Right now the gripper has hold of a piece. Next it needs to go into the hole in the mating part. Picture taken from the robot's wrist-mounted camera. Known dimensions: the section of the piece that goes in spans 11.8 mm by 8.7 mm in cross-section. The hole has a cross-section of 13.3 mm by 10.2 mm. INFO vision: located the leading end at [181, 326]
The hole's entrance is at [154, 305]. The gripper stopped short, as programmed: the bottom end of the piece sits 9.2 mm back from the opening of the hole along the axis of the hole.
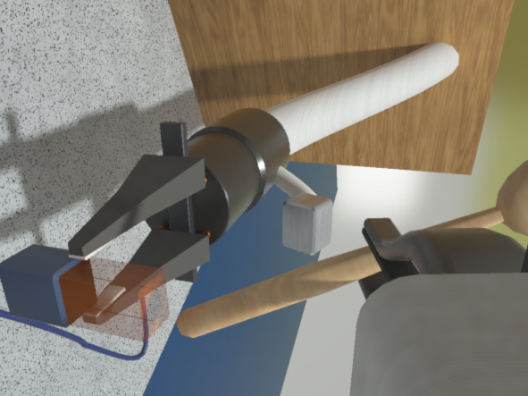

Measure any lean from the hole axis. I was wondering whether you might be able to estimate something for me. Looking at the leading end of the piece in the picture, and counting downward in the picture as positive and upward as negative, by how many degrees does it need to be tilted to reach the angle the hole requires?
-26.9°

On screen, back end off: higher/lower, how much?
Higher, 26.9°

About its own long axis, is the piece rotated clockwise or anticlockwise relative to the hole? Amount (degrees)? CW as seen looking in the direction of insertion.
clockwise, 17.3 degrees

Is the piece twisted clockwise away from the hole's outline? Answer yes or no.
Yes

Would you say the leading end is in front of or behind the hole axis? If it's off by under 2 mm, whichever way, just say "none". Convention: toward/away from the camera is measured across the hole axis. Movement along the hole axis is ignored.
behind

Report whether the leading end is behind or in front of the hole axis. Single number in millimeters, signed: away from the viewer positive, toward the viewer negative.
8.4

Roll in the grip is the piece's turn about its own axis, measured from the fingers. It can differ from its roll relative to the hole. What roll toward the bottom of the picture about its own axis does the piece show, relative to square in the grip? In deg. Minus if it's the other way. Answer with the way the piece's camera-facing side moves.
-19.9

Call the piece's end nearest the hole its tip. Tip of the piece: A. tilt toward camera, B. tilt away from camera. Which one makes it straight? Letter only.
A

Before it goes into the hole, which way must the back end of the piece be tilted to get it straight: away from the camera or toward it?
The back end must be tilted 8.5° away from the camera.
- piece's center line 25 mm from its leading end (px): [235, 307]
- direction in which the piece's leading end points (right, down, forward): [-0.88, 0.35, 0.33]
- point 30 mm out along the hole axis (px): [225, 318]
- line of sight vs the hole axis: 61.8 degrees
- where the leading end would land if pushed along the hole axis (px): [160, 322]
